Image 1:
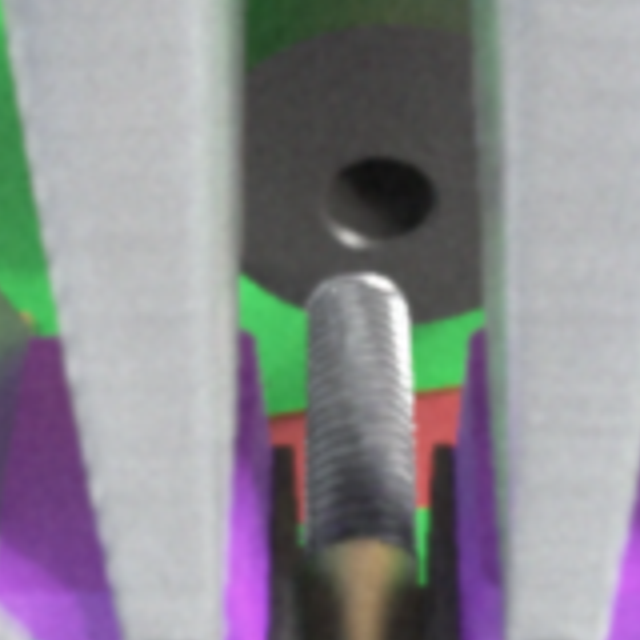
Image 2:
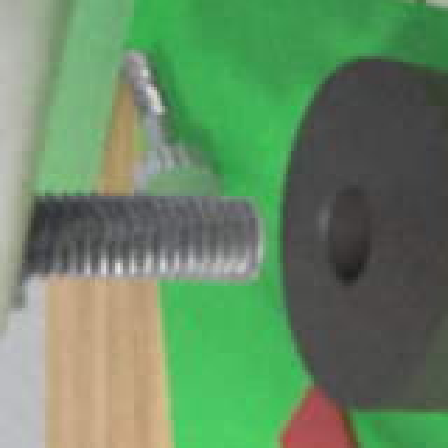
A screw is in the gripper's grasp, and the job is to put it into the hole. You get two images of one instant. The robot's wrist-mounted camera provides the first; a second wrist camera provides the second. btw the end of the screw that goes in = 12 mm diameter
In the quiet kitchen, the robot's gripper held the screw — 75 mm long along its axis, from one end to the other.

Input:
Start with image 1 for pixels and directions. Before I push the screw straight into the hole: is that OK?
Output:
No. Move the screw 3.0 mm right and 7.7 mm toward the camera. Then guide it straight in.
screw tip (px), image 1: (355, 307)
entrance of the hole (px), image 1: (379, 204)
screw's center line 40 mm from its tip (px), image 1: (362, 589)
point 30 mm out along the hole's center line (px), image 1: (384, 383)
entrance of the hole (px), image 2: (343, 233)
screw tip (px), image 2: (249, 240)
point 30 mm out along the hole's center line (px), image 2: (124, 217)
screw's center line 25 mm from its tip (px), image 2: (68, 236)
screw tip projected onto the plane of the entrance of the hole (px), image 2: (315, 245)
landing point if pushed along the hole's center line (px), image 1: (355, 252)
